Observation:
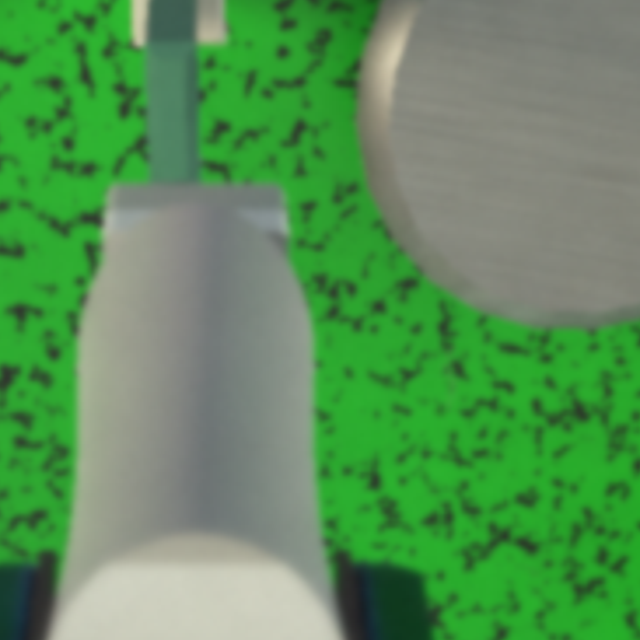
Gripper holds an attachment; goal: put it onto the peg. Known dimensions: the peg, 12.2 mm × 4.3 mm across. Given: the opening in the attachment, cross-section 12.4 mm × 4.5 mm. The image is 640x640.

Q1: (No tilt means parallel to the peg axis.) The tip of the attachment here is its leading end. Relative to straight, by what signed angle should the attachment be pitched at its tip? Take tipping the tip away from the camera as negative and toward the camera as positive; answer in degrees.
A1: -4.4°
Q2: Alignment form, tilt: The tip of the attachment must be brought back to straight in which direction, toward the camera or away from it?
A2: The tip must be brought back 4.4° away from the camera.
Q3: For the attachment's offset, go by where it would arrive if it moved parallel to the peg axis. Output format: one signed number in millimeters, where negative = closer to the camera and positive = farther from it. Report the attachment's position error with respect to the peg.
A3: 6.3
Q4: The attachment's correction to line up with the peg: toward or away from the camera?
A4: Toward
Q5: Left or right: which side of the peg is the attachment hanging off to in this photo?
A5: right
